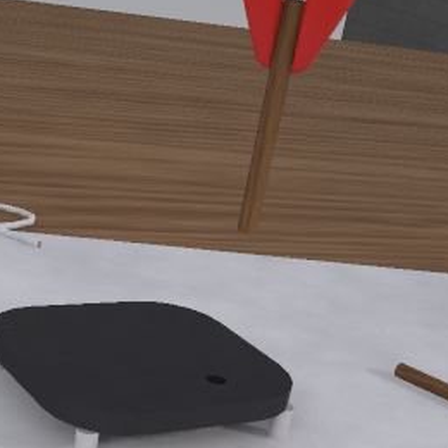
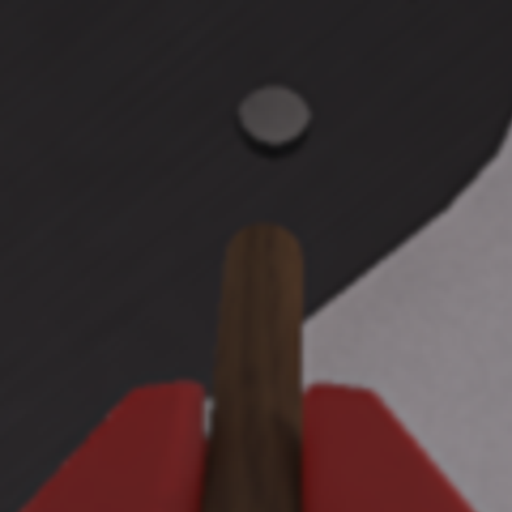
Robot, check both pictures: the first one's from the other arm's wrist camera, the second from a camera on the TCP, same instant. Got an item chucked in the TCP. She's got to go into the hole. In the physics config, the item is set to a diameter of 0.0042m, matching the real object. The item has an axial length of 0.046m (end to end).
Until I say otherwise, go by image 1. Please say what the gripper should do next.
It's lined up and straight, so push it straight in.
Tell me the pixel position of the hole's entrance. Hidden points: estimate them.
[216, 379]
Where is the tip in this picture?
[246, 231]
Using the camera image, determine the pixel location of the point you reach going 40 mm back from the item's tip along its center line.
[288, 31]
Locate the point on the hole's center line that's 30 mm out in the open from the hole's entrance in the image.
[241, 254]
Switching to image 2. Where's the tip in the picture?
[263, 258]
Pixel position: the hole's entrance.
[273, 123]
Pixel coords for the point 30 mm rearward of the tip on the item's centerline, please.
[255, 437]
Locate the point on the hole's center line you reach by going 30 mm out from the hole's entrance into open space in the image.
[265, 235]
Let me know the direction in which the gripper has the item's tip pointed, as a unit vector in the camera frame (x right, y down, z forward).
[-0.01, -0.27, 0.96]
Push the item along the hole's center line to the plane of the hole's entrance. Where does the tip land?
[273, 123]
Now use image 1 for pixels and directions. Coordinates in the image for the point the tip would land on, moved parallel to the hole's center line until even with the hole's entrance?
[216, 379]
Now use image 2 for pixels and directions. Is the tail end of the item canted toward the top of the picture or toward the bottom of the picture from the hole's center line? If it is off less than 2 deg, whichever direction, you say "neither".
neither
